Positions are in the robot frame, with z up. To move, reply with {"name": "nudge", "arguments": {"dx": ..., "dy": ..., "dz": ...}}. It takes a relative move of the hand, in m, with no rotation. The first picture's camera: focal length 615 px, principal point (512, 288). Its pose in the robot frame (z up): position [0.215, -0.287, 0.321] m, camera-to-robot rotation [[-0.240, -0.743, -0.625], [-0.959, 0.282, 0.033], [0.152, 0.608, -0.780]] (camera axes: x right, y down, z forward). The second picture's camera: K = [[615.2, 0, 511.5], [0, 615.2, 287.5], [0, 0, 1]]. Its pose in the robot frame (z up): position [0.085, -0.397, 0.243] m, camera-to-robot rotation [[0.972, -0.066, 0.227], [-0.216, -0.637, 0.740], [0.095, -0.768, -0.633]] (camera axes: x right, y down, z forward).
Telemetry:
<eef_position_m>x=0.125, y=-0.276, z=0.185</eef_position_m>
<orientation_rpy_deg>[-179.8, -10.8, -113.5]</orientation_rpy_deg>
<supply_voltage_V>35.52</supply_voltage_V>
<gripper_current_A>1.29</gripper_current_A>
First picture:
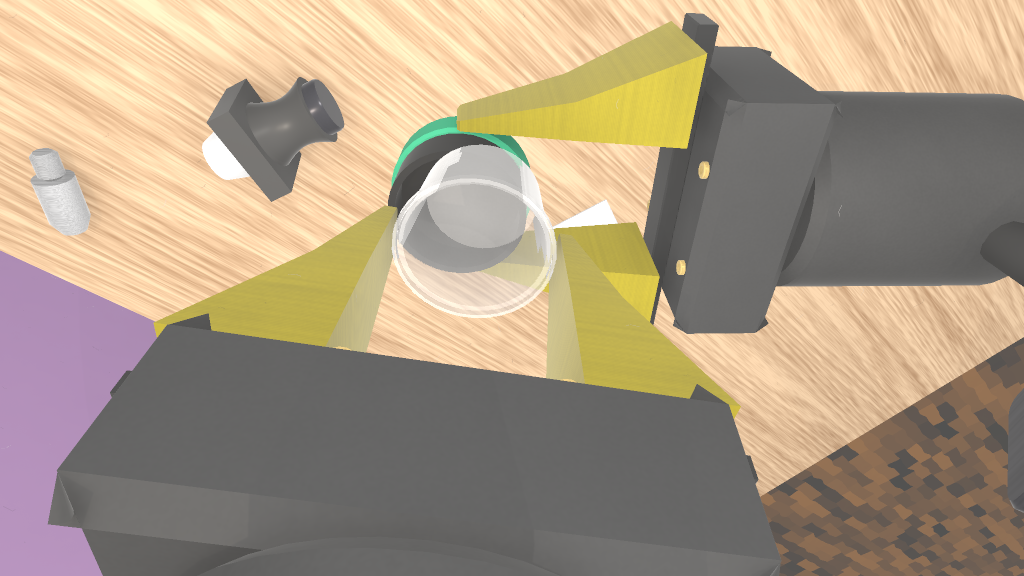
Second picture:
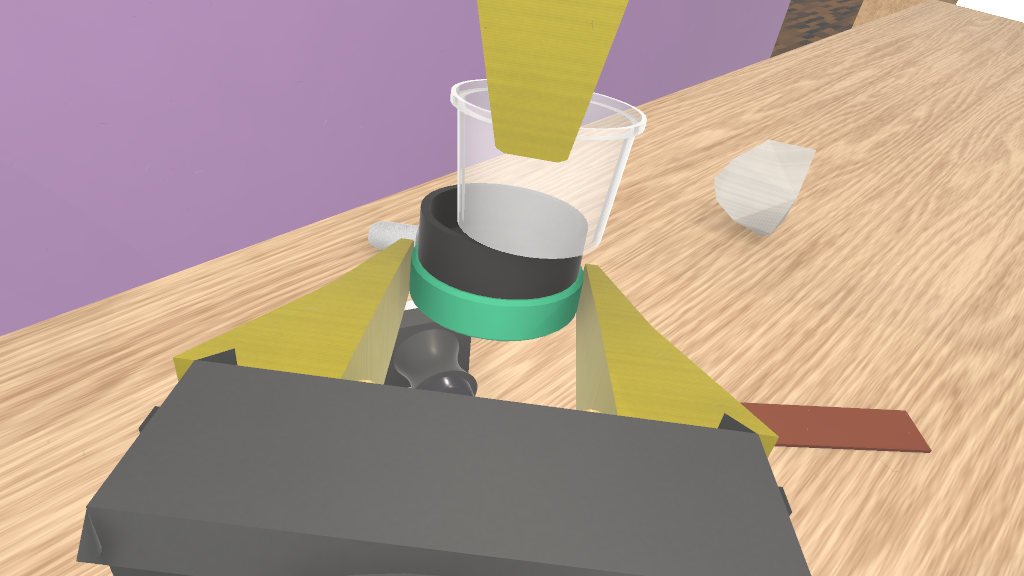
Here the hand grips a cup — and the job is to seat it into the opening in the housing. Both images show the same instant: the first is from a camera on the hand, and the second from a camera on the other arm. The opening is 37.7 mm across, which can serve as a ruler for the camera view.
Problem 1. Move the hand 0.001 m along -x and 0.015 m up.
{"name": "nudge", "arguments": {"dx": -0.001, "dy": 0.000, "dz": 0.015}}
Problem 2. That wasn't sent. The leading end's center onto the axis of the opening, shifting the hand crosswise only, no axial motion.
{"name": "nudge", "arguments": {"dx": -0.004, "dy": 0.009, "dz": -0.001}}
